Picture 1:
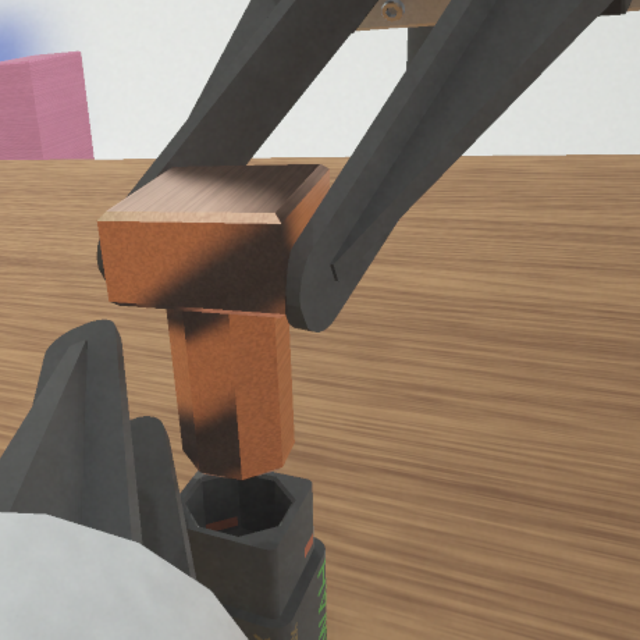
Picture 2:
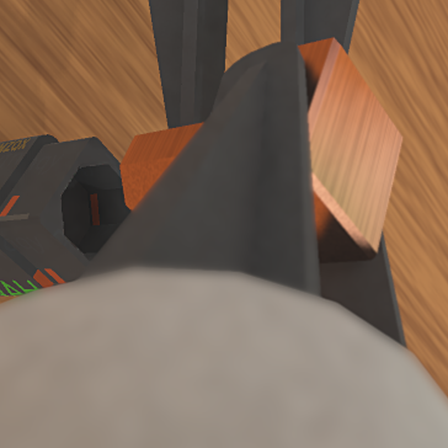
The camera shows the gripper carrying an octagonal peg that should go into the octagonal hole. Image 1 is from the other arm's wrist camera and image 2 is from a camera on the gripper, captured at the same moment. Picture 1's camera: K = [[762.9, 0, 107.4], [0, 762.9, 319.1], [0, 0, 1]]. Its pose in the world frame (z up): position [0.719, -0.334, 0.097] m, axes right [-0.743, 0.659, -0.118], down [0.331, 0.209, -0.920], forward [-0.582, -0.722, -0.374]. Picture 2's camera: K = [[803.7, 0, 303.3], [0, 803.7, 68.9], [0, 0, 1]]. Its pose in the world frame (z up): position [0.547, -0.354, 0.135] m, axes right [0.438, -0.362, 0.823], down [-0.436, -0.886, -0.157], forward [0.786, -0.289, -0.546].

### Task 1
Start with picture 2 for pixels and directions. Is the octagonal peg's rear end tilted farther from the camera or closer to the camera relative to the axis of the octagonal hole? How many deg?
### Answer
Farther, 1.4 degrees

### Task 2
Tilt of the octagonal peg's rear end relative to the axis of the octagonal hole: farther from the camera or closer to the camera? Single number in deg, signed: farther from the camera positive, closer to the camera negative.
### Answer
1.4

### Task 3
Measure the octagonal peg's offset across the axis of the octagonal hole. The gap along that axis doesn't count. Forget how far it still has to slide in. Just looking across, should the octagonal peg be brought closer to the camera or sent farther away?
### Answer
closer
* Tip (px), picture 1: (238, 451)
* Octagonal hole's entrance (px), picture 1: (237, 500)
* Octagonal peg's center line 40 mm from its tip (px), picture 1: (218, 208)
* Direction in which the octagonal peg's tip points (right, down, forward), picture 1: [0.14, 0.91, 0.40]
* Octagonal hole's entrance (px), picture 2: (100, 209)
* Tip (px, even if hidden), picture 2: (151, 178)
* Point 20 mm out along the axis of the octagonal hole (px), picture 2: (179, 202)
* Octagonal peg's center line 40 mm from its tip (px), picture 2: (341, 150)
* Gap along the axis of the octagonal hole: 13 mm
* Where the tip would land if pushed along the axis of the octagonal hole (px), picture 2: (102, 184)
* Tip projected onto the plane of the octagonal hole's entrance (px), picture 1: (242, 517)

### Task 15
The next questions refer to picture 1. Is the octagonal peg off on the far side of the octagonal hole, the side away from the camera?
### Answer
No

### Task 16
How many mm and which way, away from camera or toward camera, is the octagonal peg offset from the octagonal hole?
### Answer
5 mm toward the camera.

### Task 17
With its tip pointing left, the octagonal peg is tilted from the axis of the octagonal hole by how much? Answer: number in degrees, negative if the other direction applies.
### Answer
-0.9

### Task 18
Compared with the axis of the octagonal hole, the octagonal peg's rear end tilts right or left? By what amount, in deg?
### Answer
Left, 0.9 degrees
